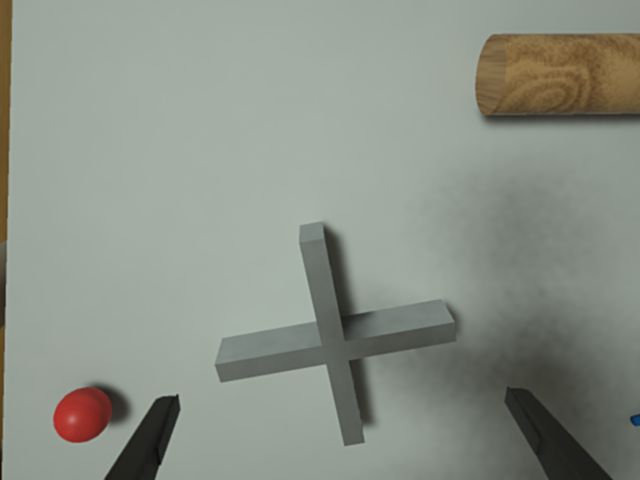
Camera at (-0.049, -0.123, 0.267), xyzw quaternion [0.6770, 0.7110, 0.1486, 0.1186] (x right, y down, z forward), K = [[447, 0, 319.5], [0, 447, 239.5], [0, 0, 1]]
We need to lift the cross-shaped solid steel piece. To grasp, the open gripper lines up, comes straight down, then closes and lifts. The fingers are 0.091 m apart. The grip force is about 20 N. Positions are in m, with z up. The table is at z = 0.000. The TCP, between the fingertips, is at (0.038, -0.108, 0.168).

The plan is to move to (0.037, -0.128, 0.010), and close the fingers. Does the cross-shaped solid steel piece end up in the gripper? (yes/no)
no

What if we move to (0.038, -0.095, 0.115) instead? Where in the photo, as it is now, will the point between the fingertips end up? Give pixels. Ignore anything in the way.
(368, 304)

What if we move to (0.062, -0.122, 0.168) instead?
(293, 461)

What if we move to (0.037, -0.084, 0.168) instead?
(430, 395)

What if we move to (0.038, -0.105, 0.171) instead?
(357, 407)

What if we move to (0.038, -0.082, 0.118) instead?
(402, 308)

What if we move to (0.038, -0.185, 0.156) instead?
(81, 364)

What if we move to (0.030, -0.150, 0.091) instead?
(234, 255)
